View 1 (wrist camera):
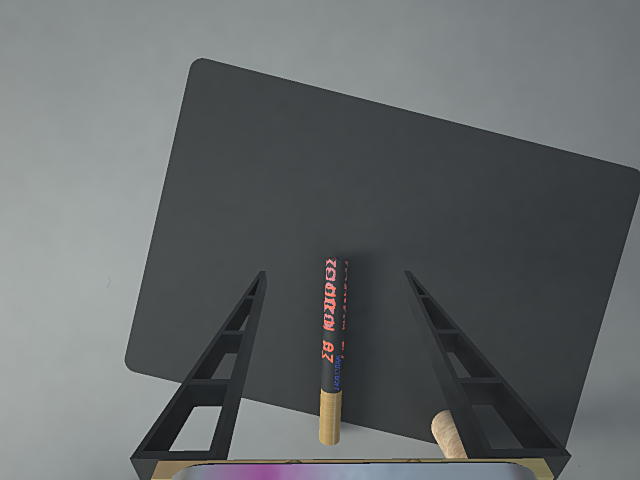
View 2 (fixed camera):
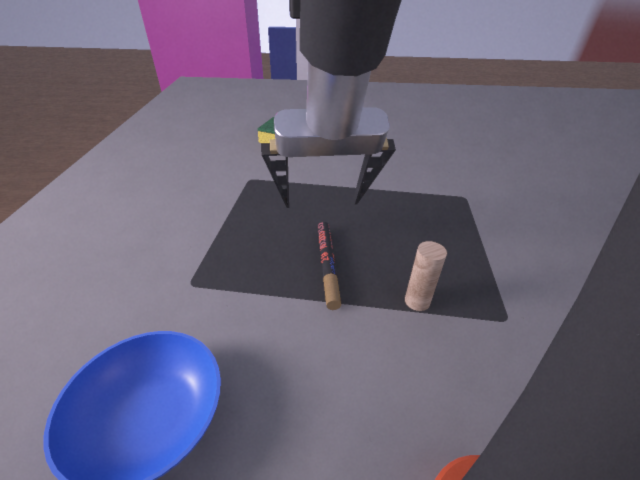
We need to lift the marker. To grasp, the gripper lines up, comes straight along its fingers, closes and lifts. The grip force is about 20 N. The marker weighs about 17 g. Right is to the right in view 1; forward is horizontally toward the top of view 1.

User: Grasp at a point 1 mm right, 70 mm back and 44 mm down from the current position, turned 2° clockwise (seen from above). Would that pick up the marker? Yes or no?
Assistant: Yes
